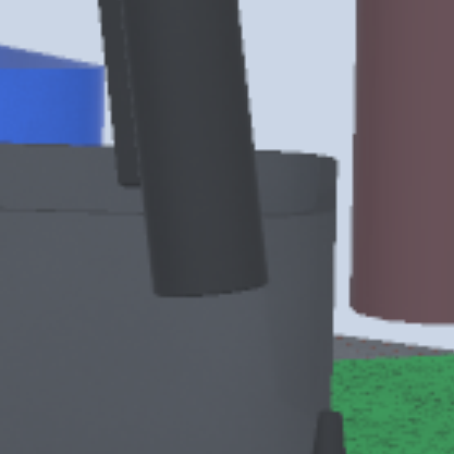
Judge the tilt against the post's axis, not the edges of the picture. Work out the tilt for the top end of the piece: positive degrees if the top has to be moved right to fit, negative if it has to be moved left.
+8°
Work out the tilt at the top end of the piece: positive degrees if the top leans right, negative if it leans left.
-8°
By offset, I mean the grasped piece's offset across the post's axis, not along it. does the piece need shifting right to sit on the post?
yes
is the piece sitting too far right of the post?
no
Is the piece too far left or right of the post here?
left
